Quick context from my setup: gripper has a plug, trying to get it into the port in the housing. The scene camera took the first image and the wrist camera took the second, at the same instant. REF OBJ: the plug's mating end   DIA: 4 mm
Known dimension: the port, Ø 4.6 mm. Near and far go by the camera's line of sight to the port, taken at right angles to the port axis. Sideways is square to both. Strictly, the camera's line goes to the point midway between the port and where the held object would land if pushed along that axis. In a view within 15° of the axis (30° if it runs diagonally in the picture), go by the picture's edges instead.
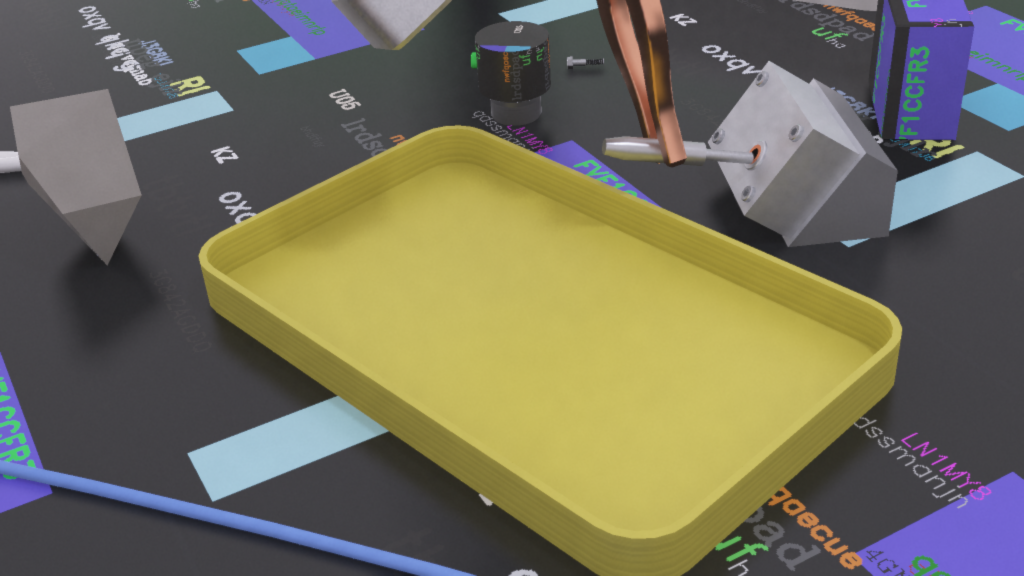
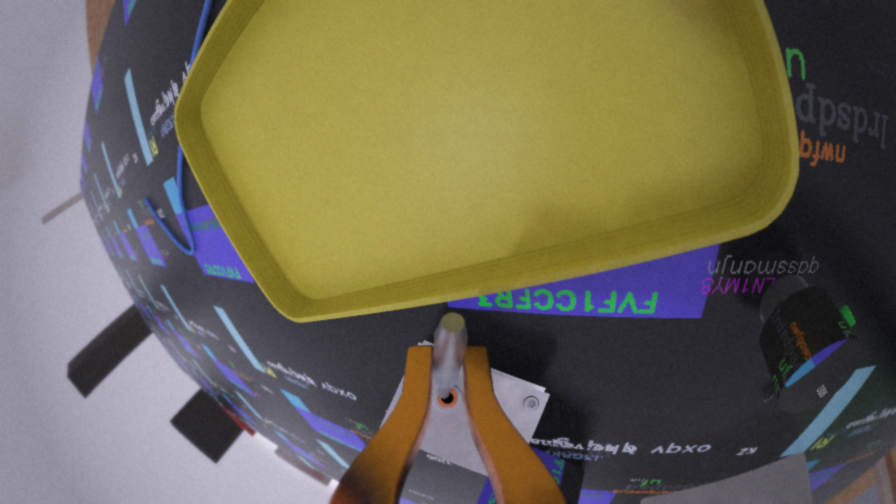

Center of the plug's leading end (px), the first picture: (752, 158)
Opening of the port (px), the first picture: (754, 154)
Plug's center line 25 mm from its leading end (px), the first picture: (682, 152)
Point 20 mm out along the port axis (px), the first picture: (707, 129)
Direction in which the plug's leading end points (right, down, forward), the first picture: [0.98, 0.05, 0.20]
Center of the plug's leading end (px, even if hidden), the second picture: (443, 393)
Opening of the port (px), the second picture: (447, 397)
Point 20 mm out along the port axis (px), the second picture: (441, 403)
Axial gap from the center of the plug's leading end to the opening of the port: 0.7 mm
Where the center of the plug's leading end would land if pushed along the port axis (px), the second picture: (443, 393)
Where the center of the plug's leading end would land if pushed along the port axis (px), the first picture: (753, 159)
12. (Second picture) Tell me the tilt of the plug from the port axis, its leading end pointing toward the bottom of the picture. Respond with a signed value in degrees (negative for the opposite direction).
21
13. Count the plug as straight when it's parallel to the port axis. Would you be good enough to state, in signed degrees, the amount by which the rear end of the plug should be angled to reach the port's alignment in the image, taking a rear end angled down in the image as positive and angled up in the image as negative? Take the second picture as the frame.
+21°
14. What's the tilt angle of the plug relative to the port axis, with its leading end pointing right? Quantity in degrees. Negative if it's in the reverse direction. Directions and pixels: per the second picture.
-7
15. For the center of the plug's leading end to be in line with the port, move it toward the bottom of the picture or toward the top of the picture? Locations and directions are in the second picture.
Down
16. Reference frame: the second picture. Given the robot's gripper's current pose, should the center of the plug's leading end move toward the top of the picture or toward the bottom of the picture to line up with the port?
Down
